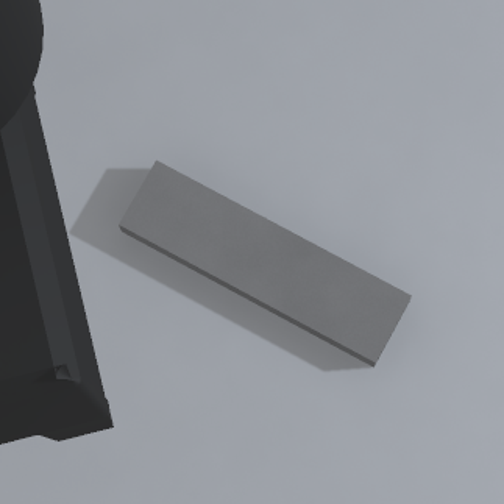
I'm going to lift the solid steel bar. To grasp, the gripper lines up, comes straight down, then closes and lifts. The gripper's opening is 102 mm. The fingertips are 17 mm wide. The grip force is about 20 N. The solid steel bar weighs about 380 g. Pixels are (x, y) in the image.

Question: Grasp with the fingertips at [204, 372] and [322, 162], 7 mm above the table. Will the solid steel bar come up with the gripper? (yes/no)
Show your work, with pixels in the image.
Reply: Way in: clear.
The fingers overlap it by 5 mm from their tips.
Width at the pads: 31 mm
Once gripped, the pads press on it head-on.
Weight: about 380 g
Center of mass: [264, 263], 1 mm horizontally from the middle of where it's gripped
The pads can hold that.
Answer: yes
